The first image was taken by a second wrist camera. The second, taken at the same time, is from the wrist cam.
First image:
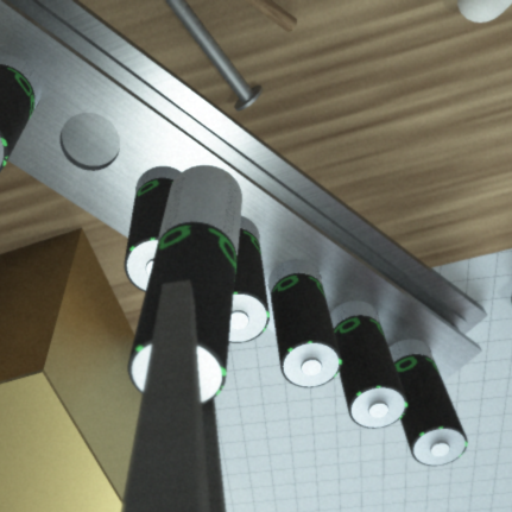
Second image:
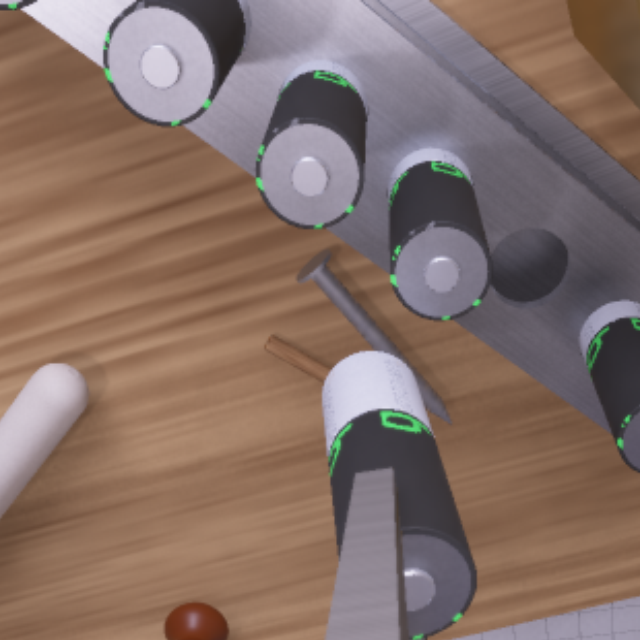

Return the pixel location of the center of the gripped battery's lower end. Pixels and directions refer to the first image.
(206, 197)
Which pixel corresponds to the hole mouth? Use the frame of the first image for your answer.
(90, 142)
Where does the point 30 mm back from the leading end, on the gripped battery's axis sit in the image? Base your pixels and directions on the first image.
(194, 265)
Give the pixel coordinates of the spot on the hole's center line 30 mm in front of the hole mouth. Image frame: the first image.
(77, 182)
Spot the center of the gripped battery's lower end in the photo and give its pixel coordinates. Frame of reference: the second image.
(370, 396)
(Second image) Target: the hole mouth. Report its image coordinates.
(529, 269)
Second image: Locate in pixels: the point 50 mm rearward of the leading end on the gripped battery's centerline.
(398, 530)
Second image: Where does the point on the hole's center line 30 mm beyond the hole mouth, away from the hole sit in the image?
(546, 323)
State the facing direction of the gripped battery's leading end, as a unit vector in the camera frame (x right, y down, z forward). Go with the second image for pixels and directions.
[-0.10, -0.53, 0.84]
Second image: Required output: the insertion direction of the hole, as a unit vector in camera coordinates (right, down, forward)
[-0.01, -0.59, 0.80]
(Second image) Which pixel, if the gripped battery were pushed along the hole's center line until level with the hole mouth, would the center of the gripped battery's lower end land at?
(372, 293)
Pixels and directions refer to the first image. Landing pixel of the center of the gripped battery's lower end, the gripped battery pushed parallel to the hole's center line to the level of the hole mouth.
(204, 125)
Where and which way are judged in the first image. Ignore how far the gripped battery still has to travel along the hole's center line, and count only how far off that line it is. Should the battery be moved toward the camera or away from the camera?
away from the camera
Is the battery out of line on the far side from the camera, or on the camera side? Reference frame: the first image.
On the camera side, 12.0 mm.
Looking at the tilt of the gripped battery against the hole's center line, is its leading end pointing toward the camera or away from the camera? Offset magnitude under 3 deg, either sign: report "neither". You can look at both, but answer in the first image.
toward
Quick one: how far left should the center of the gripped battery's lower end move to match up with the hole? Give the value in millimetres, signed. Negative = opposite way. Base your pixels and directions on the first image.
33.9
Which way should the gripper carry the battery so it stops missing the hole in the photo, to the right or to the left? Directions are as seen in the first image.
It should carry it to the left.
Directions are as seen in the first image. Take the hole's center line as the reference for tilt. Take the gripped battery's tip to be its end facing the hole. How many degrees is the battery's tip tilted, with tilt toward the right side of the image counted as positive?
4°
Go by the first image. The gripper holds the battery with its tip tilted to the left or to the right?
The tip is tilted to the right.
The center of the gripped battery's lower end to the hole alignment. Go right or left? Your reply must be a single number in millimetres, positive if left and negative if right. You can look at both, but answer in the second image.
-36.0
